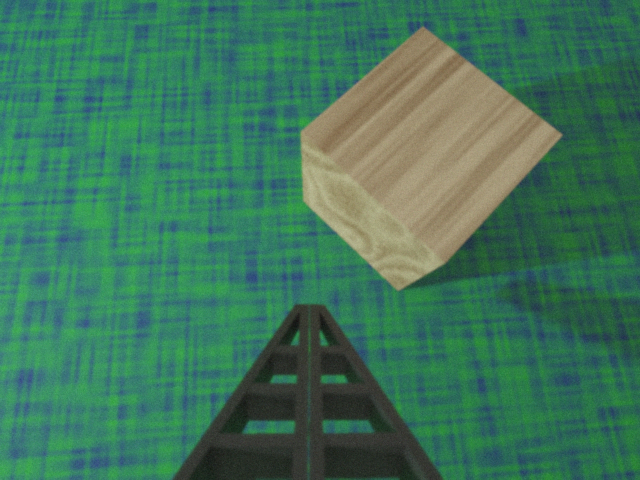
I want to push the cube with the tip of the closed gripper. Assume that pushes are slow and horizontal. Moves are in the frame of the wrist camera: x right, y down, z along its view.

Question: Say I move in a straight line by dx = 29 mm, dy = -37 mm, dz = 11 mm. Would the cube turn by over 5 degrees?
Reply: No

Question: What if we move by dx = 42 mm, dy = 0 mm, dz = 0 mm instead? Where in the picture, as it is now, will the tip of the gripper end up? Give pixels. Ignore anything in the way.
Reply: [447, 312]
